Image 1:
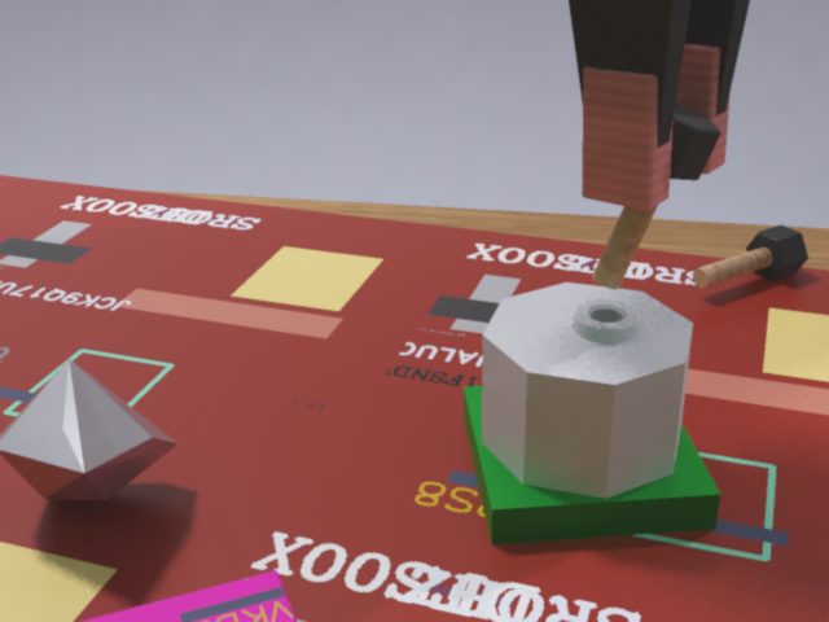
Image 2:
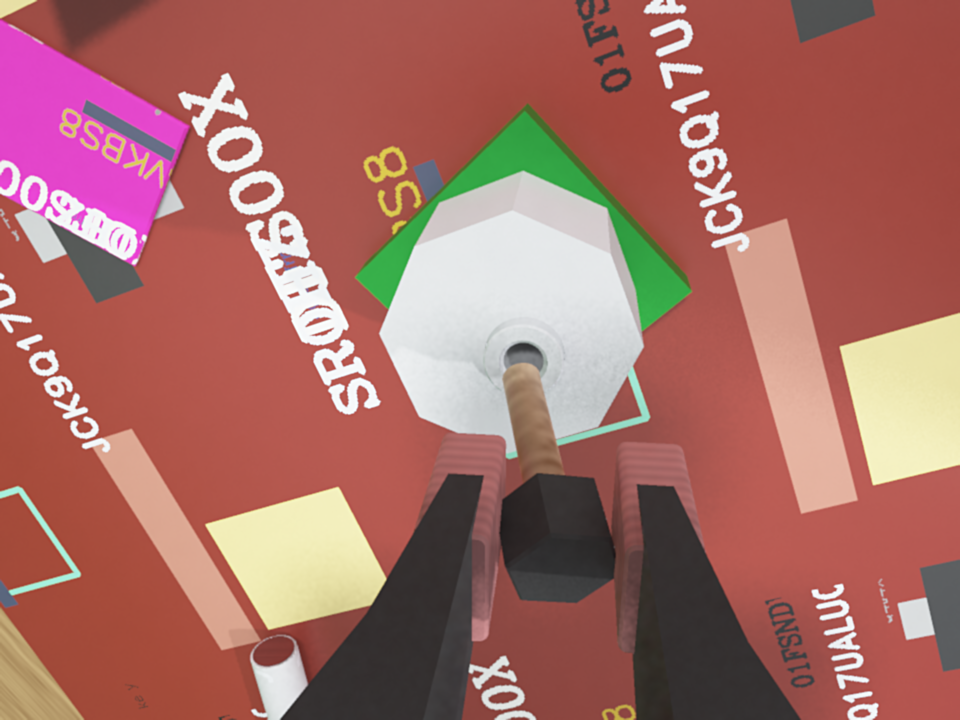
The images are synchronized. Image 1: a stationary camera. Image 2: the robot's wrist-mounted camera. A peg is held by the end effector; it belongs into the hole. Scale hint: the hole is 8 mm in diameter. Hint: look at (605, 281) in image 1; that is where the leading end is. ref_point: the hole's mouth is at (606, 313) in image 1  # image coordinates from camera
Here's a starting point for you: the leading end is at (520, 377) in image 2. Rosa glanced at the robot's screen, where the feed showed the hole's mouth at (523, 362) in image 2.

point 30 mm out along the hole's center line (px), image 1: (614, 199)
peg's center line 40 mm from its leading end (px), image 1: (675, 130)
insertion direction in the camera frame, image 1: [0.02, 0.88, 0.47]
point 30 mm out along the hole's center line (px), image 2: (511, 440)
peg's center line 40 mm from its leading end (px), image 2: (559, 549)
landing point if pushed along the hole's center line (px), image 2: (523, 358)
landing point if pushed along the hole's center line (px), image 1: (603, 312)
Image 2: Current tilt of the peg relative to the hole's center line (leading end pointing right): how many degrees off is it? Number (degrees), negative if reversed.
-14
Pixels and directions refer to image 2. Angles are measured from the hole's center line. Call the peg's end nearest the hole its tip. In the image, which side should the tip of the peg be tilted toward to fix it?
Right
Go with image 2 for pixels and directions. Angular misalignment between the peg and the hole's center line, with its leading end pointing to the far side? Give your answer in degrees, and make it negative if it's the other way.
-14
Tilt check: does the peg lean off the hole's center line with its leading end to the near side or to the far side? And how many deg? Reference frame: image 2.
near side, 14 degrees
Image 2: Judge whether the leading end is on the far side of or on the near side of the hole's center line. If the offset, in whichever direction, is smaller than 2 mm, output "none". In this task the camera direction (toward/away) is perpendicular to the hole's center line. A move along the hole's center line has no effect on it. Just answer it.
none
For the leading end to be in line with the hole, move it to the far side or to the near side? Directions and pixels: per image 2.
far side
